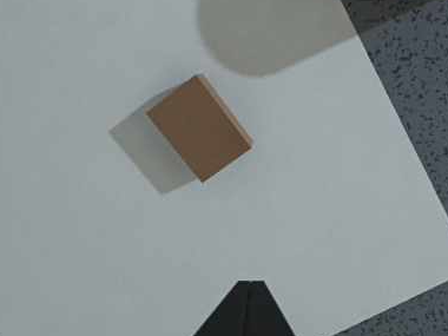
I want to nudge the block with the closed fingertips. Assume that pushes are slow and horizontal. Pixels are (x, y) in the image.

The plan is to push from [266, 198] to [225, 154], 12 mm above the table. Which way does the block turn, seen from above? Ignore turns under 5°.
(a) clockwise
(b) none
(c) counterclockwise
b
